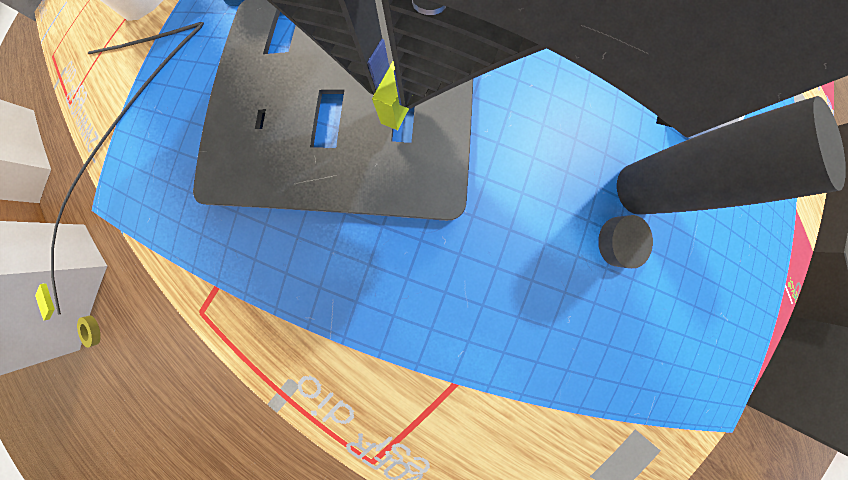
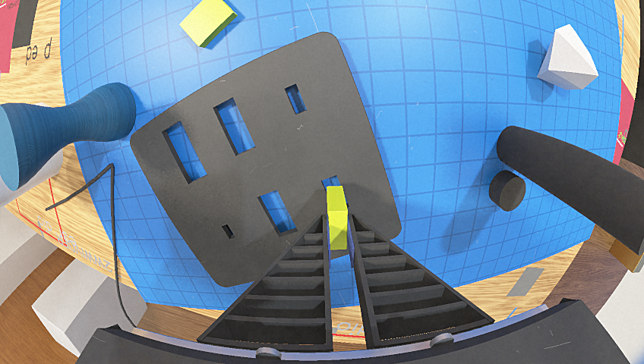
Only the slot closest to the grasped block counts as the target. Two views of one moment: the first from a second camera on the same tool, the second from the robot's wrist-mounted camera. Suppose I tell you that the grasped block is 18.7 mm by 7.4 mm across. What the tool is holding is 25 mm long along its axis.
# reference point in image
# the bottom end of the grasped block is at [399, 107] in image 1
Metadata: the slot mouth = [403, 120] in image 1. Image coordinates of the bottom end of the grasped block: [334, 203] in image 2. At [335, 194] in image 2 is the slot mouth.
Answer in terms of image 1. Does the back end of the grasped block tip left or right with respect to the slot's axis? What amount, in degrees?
0°
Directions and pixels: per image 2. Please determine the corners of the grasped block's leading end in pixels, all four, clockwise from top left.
[326, 186], [342, 185], [342, 219], [327, 220]
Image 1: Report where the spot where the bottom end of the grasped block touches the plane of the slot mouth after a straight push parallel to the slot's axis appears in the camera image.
[401, 117]
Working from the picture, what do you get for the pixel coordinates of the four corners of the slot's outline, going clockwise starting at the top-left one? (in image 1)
[395, 98], [415, 99], [411, 142], [390, 141]
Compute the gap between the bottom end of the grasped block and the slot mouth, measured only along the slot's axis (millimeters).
12.1
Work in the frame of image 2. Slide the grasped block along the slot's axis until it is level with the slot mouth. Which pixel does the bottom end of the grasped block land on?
[333, 193]
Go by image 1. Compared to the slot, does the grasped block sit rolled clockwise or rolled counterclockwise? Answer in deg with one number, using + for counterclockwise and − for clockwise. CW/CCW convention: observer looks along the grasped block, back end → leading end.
-20
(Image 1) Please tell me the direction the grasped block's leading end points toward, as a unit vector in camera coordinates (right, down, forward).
[0.00, 0.00, 1.00]
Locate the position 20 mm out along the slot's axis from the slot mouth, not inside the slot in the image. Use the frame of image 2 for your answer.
[338, 212]
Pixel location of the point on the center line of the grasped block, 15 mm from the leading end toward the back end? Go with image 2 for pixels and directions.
[336, 219]
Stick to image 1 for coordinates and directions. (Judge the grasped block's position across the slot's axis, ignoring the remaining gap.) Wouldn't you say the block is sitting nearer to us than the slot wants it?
No
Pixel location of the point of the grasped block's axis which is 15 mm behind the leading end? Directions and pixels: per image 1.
[396, 91]
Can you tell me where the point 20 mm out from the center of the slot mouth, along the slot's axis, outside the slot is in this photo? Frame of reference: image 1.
[400, 101]
